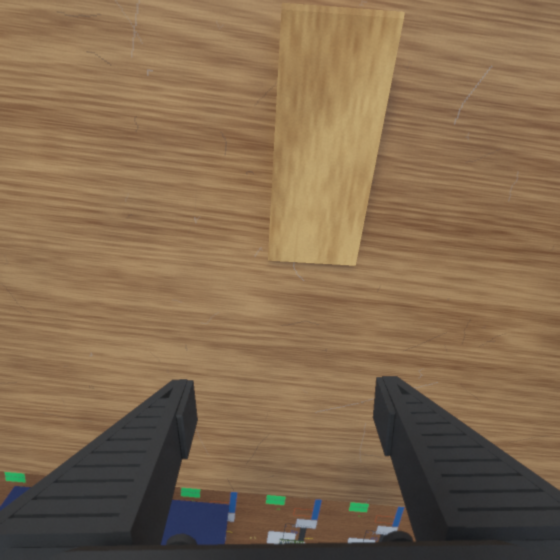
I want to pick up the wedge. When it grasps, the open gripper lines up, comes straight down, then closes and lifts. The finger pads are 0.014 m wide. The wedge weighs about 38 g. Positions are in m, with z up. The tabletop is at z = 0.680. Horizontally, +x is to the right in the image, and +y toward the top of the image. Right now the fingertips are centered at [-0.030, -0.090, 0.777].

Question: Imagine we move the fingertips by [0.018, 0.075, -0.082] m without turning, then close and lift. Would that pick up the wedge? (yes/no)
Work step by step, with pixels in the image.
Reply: Open fingertips: [263, 115] and [391, 113]
Their height above the table: 0.015 m
Way in: clear.
The fingers overlap it by 0.004 m from their tips.
Width at the pads: 0.043 m
Once gripped, the pads press on it head-on.
Weight: about 38 g
Center of mass: [326, 122], 0.003 m horizontally from the middle of where it's gripped
The pads can hold that.
Answer: yes

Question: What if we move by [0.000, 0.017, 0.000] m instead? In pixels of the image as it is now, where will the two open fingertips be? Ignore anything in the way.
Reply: [191, 348] and [379, 345]

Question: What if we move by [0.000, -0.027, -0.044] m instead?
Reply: [220, 384] and [345, 382]

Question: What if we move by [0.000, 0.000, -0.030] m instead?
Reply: [211, 345] and [356, 343]

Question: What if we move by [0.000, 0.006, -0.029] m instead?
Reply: [210, 332] and [357, 330]
